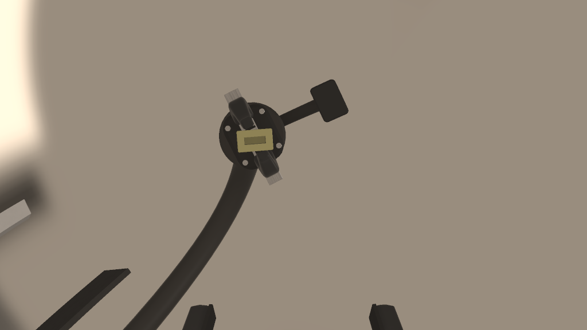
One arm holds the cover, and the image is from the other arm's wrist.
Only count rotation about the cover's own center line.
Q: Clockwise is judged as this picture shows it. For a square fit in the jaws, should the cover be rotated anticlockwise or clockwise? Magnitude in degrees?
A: 22° anticlockwise

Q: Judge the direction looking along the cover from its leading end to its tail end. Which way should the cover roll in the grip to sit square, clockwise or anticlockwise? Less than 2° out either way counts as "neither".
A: anticlockwise

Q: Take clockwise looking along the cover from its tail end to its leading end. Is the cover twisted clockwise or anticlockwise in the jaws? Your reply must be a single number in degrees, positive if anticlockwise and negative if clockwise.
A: 22
